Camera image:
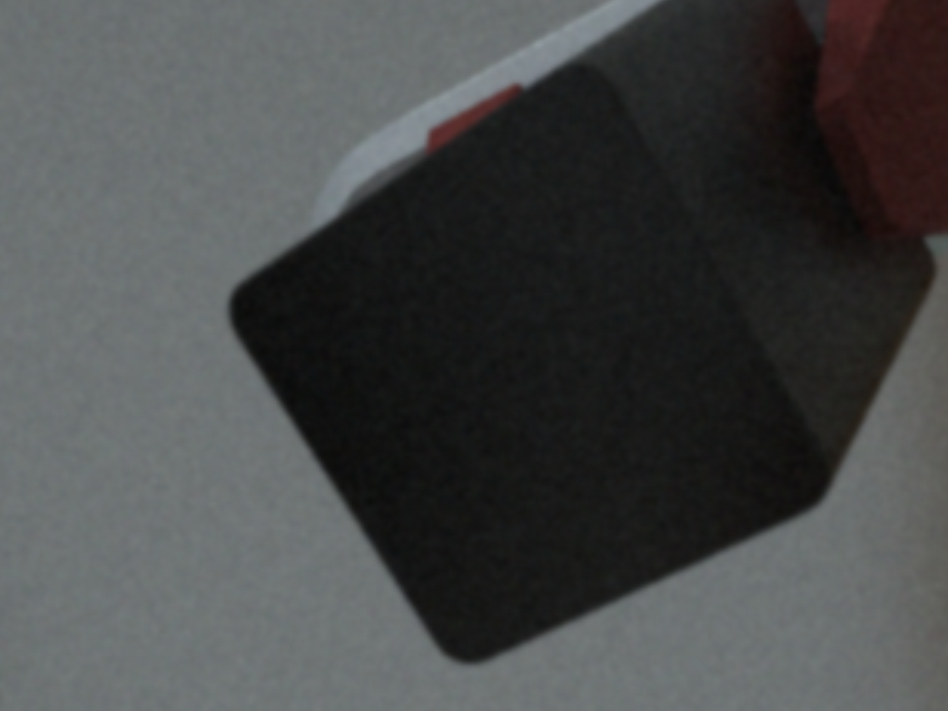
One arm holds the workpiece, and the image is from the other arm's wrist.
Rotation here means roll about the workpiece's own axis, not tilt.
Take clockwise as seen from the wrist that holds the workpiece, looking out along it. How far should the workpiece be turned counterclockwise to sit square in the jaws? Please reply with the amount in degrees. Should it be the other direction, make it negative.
+5.7
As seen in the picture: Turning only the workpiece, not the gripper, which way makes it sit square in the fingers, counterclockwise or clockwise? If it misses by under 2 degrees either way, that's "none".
Clockwise
